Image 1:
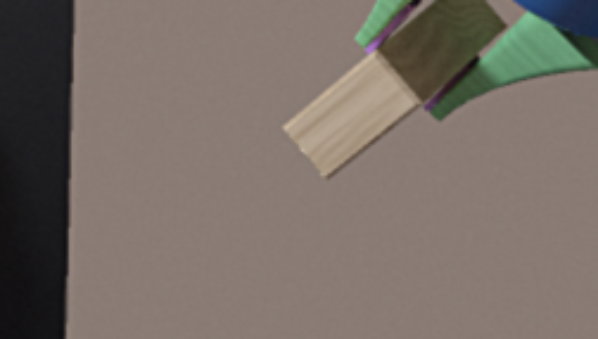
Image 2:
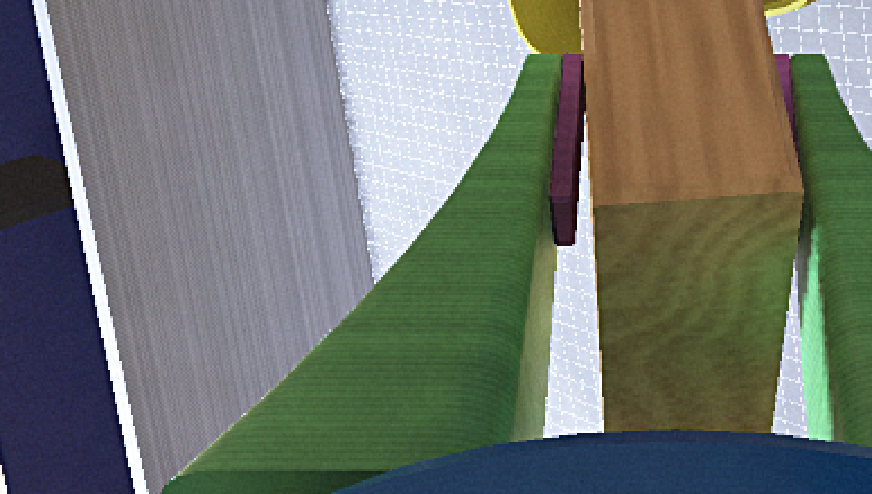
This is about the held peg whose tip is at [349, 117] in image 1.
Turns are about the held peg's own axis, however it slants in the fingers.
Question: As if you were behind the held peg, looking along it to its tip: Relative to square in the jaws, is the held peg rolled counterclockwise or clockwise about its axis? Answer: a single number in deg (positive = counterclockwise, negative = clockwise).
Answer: 5.8
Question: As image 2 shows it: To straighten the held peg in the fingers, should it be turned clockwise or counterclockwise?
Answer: clockwise
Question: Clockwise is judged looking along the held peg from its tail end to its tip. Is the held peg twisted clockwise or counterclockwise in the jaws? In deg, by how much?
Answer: counterclockwise, 5.8°
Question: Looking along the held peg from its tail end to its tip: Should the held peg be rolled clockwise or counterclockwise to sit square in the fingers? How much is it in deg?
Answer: clockwise, 5.8°
